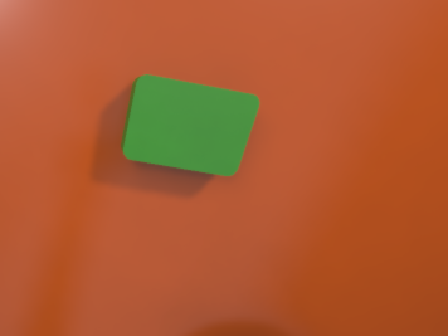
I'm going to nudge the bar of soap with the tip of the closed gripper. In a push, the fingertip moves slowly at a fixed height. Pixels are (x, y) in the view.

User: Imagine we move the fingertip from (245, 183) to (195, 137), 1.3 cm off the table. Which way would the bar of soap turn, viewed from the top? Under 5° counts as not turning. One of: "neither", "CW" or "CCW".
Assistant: neither
